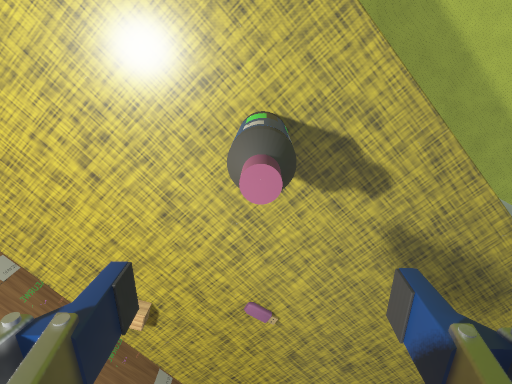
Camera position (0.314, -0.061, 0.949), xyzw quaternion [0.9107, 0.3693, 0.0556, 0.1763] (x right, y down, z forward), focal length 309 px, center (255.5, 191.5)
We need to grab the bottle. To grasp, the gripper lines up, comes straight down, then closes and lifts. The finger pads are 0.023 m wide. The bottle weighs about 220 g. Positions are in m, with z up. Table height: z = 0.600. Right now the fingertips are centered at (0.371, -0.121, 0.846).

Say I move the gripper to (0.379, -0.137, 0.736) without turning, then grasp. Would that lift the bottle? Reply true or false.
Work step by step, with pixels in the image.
Open fingertips: (188, 211) and (325, 213)
Their height above the table: 0.136 m
Way in: clear.
Between the pads: nothing. They close 0.006 m to the side of it.
Answer: false

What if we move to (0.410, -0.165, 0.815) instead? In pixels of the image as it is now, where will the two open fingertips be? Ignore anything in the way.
(167, 335) and (349, 341)

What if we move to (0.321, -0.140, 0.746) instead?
(118, 166) and (268, 169)

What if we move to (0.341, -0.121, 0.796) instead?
(127, 194) and (320, 197)
